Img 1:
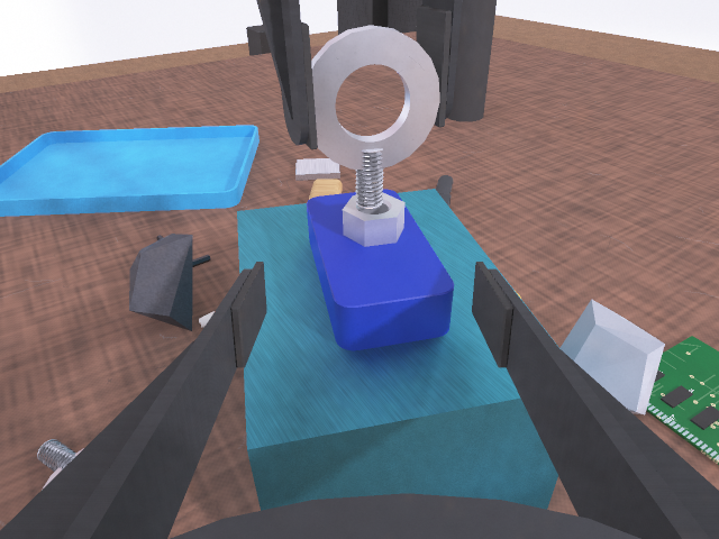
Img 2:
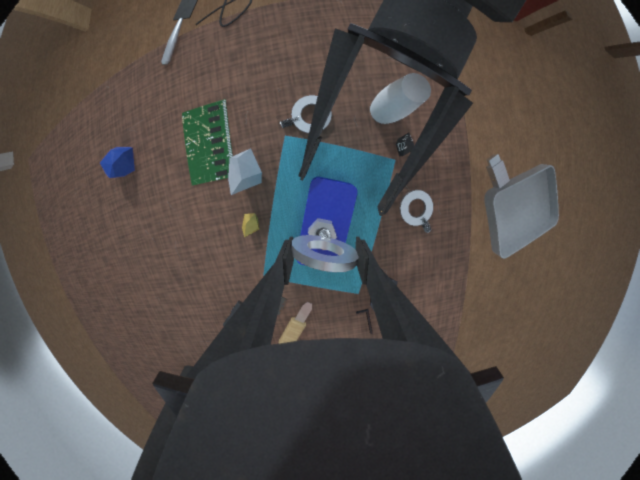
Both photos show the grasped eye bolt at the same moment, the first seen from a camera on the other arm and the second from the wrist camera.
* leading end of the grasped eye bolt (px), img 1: [369, 203]
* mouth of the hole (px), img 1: [373, 205]
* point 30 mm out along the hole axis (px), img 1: [373, 126]
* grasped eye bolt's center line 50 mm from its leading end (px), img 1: [372, 58]
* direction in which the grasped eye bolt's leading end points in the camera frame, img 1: [-0.01, 0.83, 0.56]
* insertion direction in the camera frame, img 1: [0.02, 0.83, 0.56]
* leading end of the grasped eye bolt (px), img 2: [325, 234]
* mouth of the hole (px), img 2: [322, 234]
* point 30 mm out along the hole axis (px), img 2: [322, 248]
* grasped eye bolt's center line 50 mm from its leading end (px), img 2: [324, 260]
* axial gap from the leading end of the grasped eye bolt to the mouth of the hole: 1.9 mm
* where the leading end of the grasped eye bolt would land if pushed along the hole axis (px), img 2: [325, 234]
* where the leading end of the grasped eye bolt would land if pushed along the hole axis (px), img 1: [369, 208]

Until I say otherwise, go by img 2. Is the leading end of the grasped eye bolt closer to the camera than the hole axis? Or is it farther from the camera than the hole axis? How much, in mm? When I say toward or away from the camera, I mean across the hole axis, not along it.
closer, 0.5 mm

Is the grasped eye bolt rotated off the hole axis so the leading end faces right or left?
right

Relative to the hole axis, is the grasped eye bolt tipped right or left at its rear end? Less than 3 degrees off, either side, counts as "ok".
ok

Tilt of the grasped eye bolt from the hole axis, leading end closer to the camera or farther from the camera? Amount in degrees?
0 degrees

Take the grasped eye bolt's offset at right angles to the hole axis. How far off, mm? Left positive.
-2.3 mm

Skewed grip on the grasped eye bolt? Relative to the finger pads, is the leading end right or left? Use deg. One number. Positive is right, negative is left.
+2

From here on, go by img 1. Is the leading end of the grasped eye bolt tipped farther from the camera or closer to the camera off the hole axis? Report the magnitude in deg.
closer, 1 degree

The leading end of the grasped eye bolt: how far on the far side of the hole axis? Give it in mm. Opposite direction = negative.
-1.6

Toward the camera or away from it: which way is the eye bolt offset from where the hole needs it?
Toward
